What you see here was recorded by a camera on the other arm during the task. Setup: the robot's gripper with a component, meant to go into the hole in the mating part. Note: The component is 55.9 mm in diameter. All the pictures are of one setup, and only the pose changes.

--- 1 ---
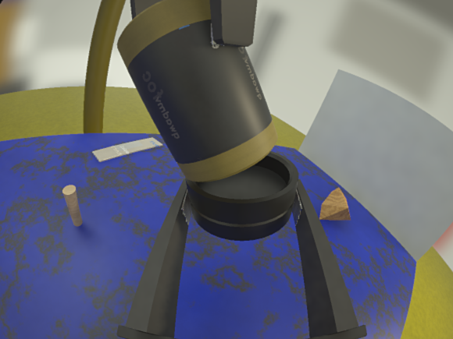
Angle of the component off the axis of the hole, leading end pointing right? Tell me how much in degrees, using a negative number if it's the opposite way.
+21

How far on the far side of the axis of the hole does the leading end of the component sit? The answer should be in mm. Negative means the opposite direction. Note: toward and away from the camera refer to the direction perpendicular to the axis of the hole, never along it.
-7

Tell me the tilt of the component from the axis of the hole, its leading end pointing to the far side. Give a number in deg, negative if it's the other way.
-1
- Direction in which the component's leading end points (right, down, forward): [0.36, 0.77, 0.53]

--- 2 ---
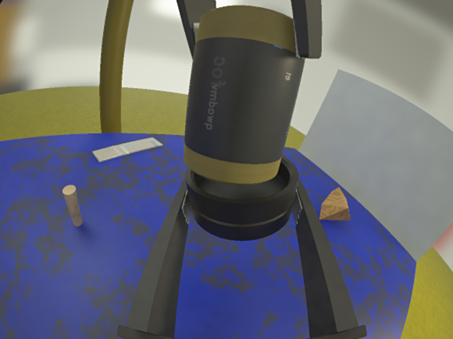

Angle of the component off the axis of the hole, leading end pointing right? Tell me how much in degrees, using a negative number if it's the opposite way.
-10

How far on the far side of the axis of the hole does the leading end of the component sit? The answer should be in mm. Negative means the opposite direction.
-4

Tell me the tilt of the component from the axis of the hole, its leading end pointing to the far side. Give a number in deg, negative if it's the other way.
-3
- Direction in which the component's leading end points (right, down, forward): [-0.17, 0.84, 0.51]

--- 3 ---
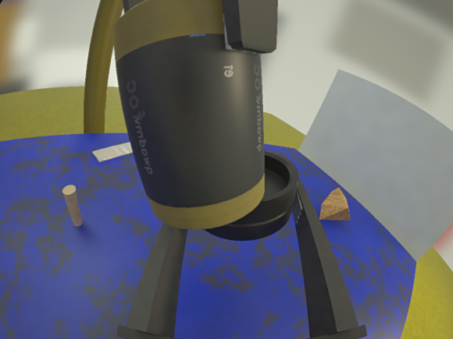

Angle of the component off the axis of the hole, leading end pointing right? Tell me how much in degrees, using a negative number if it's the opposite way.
+3

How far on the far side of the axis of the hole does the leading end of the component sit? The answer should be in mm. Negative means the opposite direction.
-28

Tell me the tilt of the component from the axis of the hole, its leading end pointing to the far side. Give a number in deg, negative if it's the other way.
-3
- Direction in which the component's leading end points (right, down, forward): [0.06, 0.85, 0.53]
